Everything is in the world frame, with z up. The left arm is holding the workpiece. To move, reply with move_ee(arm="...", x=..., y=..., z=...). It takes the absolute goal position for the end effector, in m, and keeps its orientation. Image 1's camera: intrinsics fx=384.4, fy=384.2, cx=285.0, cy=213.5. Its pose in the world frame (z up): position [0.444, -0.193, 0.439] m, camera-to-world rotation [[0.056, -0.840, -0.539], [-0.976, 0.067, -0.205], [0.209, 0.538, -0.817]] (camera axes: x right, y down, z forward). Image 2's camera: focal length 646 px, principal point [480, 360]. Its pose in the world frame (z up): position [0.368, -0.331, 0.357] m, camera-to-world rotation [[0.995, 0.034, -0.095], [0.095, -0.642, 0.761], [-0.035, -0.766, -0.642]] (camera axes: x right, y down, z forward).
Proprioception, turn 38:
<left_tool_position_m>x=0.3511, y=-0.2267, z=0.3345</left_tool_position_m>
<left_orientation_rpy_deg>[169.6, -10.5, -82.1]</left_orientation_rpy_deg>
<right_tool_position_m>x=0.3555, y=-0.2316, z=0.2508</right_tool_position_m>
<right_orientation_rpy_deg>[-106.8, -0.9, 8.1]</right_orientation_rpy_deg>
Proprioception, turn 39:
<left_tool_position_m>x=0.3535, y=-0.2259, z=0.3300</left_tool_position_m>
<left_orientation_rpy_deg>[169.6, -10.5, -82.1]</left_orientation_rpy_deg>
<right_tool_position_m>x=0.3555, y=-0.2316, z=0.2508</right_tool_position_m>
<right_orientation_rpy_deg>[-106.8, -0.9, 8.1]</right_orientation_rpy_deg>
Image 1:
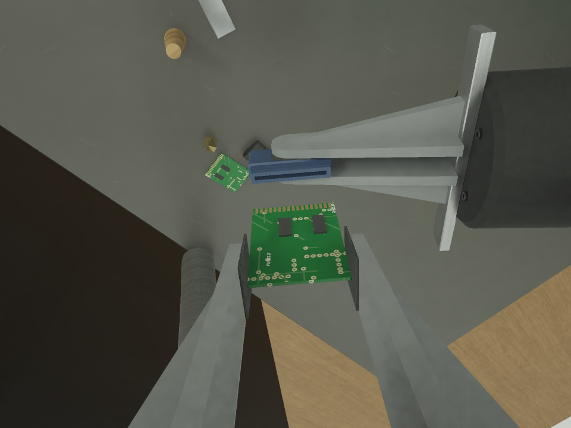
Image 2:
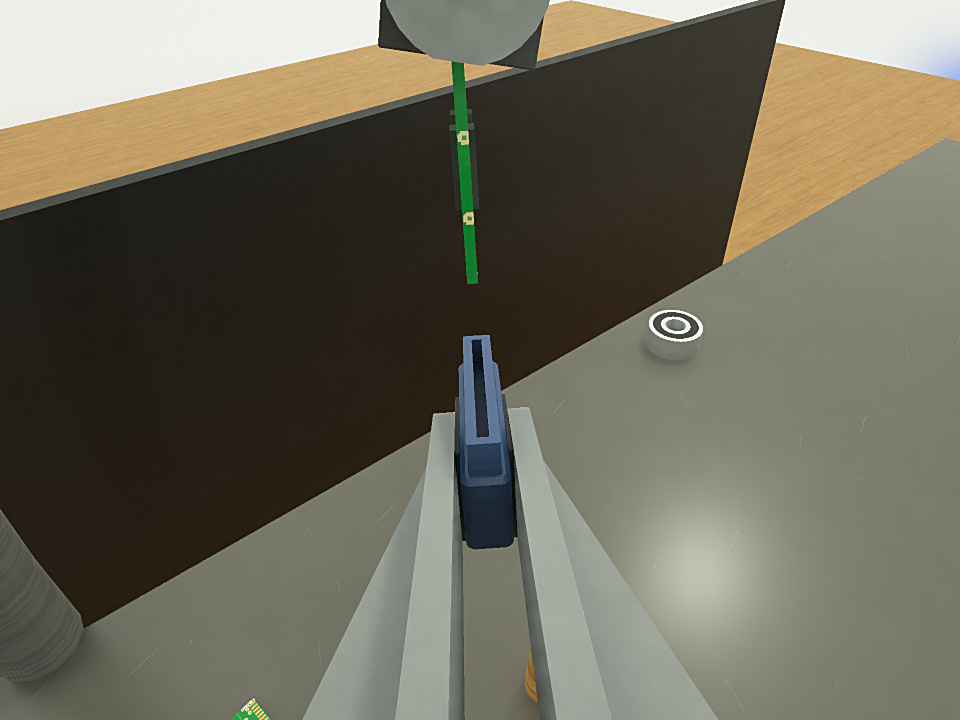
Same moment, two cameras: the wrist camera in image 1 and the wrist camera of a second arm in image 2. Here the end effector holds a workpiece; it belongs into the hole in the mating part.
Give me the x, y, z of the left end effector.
x=0.3535, y=-0.2259, z=0.3300

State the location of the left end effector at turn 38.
x=0.3511, y=-0.2267, z=0.3345

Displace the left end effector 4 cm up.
move_ee(arm="left", x=0.3535, y=-0.2259, z=0.3700)
